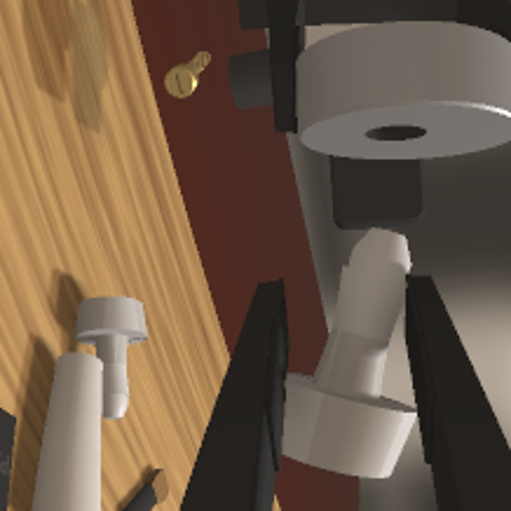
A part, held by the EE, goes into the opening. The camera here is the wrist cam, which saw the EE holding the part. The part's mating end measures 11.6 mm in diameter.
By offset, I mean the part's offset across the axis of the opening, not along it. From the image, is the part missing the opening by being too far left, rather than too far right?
Yes
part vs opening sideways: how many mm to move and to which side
2 mm, right
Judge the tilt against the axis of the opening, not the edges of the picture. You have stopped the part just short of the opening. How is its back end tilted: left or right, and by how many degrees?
Left, 18°
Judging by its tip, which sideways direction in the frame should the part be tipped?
Left
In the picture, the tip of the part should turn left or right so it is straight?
left
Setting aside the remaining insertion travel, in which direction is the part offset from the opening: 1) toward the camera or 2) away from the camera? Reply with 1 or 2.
1
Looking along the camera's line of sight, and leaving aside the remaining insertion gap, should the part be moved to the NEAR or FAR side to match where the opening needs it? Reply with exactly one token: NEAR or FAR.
FAR
